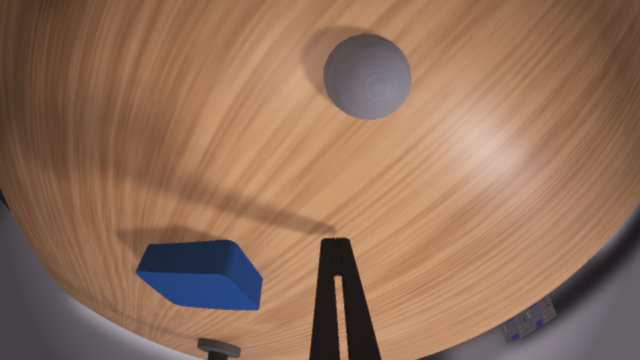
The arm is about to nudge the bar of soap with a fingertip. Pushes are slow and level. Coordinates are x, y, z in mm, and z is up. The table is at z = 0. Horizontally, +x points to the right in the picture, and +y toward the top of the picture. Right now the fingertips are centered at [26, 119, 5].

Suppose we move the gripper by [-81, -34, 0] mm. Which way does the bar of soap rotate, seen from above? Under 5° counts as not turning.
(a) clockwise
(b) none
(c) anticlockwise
b

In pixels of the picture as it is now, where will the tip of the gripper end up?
[220, 267]

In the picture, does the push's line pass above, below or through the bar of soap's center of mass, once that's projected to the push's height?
Through it

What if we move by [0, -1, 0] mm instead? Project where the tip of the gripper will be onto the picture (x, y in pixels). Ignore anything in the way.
[334, 241]

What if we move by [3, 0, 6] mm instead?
[340, 248]

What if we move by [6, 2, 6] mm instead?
[346, 246]
